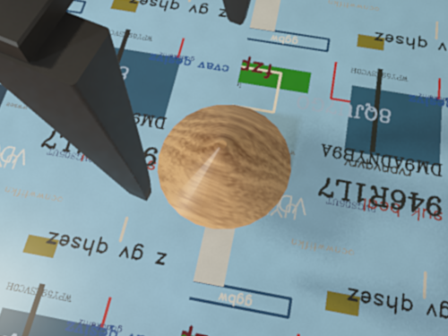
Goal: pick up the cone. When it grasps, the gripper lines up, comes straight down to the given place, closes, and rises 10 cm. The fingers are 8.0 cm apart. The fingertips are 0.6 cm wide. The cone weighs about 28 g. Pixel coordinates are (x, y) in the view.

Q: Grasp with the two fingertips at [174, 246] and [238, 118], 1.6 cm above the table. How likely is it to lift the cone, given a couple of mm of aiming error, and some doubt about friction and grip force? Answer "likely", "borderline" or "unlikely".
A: unlikely
